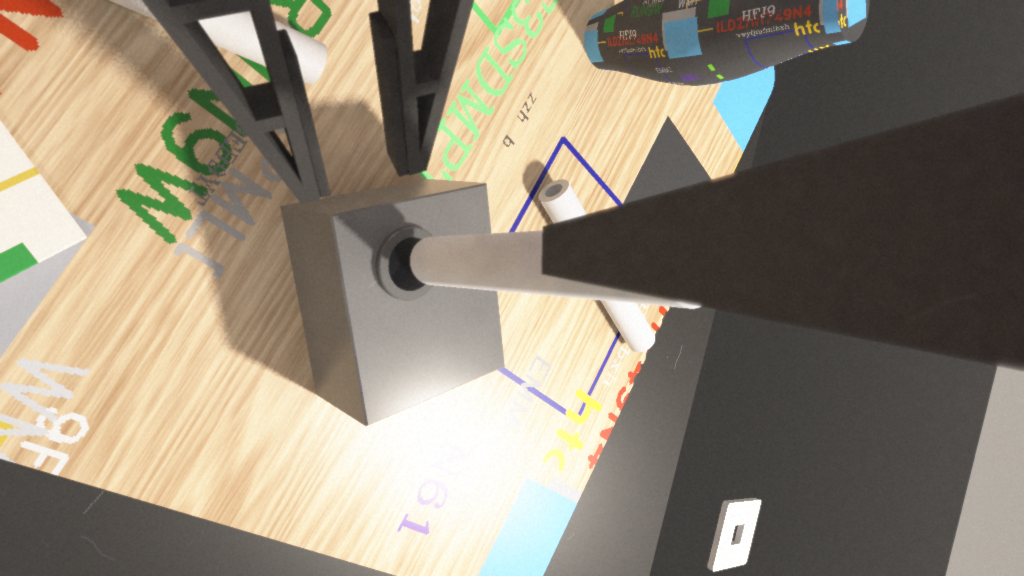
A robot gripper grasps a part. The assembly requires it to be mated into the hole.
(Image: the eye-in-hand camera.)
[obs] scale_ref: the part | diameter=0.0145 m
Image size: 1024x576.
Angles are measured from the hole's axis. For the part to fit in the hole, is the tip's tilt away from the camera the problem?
Yes

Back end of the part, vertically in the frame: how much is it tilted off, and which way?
5°, up

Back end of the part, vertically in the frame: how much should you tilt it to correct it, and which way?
5°, down

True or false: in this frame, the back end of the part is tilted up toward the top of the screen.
True

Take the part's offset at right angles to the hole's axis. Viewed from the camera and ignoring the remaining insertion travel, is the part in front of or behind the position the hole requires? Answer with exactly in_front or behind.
behind

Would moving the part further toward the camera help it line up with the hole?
Yes

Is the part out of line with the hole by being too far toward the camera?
No

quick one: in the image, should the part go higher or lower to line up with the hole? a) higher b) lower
b

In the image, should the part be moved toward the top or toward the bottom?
Bottom
